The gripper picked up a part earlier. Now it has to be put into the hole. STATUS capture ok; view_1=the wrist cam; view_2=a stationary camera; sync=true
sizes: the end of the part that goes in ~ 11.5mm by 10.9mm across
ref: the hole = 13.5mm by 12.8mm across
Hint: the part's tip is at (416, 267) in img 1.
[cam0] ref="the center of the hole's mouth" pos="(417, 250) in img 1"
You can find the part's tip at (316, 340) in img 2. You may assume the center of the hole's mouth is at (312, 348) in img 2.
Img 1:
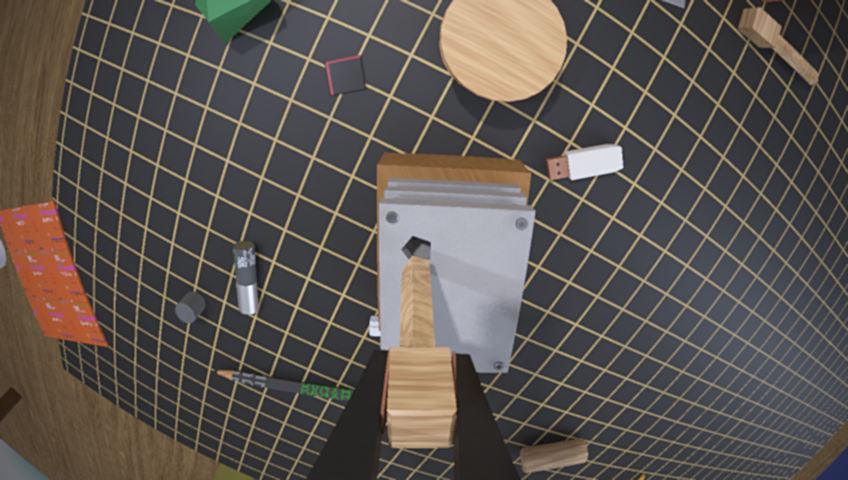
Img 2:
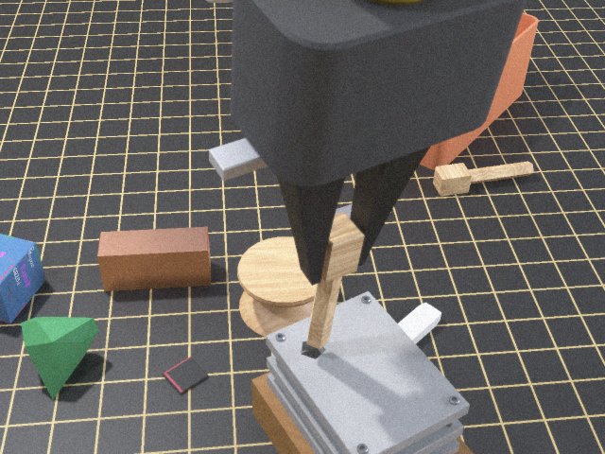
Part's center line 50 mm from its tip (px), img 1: (418, 352)
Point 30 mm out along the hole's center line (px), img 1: (413, 285)
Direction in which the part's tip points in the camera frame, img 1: [-0.03, -0.46, 0.89]
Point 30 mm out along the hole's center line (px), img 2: (314, 309)
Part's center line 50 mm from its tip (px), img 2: (329, 274)
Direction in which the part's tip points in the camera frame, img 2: [-0.11, 0.72, 0.68]
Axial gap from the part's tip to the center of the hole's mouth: 9.6 mm
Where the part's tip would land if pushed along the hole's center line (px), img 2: (316, 352)
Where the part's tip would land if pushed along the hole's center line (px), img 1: (417, 256)
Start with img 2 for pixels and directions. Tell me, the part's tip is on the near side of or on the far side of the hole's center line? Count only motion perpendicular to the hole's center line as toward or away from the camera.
Near side
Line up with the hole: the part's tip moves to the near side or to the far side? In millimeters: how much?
Far side, 2.5 mm
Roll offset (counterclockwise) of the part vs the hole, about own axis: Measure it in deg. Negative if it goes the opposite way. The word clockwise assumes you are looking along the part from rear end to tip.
0
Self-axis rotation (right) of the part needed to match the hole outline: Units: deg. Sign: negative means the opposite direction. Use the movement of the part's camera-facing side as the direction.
0
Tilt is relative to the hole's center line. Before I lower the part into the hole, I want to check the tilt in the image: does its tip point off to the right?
No
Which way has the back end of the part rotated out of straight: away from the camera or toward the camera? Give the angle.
Toward the camera, 2°
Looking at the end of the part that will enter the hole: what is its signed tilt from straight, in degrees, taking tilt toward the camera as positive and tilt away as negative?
-2°
